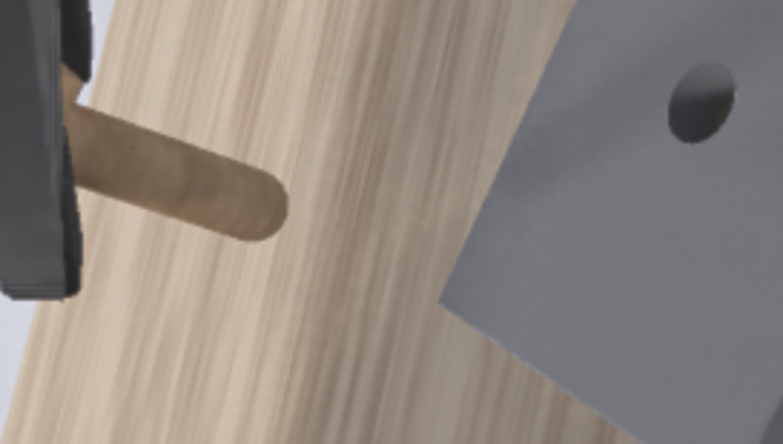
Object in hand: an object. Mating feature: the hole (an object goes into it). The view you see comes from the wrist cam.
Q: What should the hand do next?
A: Move the object 26.3 mm toward the top of the picture and 37.6 mm toward the viewer. Then slide it straight in.

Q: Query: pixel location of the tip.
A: (281, 215)

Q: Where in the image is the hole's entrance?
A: (700, 102)

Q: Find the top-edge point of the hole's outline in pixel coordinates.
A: (717, 61)

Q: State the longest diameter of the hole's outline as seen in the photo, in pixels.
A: 88

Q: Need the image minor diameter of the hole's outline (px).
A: 60

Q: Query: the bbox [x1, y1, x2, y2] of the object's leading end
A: [271, 199, 291, 231]

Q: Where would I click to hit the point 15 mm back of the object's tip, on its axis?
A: (166, 176)

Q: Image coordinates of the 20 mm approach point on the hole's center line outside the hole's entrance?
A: (549, 32)

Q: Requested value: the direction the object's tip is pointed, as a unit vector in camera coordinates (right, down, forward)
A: [0.80, 0.27, 0.53]

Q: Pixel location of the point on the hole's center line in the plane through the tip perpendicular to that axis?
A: (584, 49)

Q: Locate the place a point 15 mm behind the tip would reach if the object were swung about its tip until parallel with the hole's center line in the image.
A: (166, 176)

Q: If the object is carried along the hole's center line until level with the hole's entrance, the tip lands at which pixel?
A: (389, 252)

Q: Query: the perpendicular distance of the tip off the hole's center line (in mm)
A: 45.9
